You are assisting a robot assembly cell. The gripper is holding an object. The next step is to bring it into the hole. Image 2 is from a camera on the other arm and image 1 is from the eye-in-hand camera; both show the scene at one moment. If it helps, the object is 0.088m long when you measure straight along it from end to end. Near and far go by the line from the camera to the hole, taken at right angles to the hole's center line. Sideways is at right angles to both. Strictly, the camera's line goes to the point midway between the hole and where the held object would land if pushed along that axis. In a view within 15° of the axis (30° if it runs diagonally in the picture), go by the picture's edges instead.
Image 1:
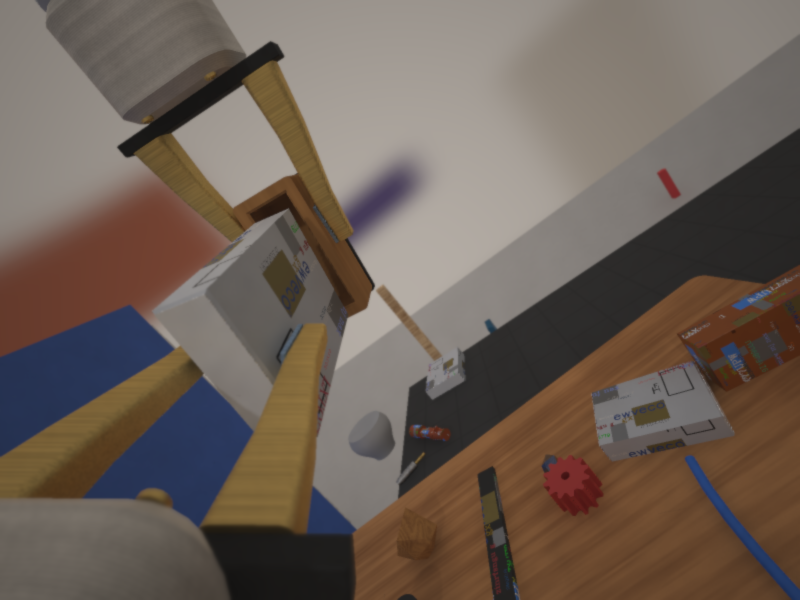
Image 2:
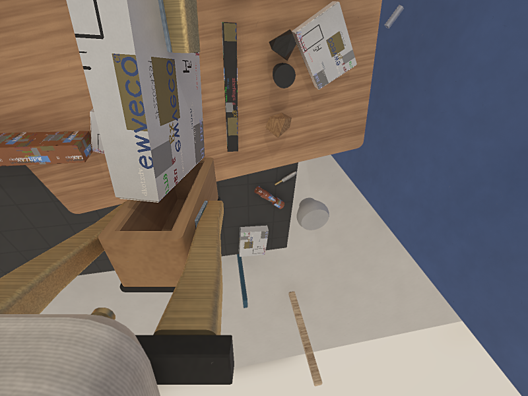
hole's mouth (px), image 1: (303, 260)
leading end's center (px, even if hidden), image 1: (304, 271)
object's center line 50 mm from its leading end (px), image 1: (276, 321)
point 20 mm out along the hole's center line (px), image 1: (293, 271)
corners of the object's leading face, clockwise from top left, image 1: (257, 223), (288, 209), (346, 313), (319, 323)
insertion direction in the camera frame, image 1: [0.01, -0.37, 0.93]
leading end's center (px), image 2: (169, 174)
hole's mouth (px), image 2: (169, 188)
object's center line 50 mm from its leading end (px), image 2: (156, 74)
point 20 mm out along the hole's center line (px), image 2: (160, 155)
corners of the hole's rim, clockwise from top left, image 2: (168, 161), (202, 161), (170, 229), (118, 229)
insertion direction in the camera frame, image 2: [0.00, 0.83, 0.56]
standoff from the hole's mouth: 6.4 mm
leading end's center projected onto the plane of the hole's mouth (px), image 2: (172, 184)
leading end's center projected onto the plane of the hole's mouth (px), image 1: (307, 267)
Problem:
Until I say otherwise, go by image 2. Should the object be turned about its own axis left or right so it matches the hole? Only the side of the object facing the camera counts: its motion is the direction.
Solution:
right
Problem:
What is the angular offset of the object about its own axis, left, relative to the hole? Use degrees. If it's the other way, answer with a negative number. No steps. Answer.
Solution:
6
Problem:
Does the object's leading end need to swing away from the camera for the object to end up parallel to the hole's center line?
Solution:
yes
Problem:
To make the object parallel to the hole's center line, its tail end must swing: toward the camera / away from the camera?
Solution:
toward
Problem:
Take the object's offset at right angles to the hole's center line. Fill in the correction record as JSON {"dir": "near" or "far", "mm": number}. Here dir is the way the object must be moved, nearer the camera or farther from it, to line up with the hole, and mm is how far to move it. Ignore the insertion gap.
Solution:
{"dir": "near", "mm": 4.1}
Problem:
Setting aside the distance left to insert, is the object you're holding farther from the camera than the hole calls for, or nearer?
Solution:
Farther
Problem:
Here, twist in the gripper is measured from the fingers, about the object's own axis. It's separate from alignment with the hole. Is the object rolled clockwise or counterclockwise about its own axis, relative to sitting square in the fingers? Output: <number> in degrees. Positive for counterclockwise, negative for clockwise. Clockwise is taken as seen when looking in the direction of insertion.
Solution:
22
